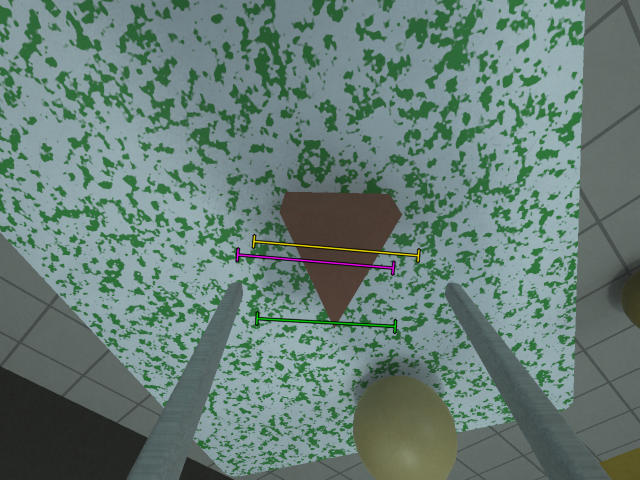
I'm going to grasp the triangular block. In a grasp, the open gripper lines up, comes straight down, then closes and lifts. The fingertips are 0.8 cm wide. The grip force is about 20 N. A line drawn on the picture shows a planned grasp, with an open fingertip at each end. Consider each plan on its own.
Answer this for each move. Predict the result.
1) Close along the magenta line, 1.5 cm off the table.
It's held firmly, and lifts cleanly.
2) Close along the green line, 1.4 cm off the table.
The fingers miss it, and close on air.
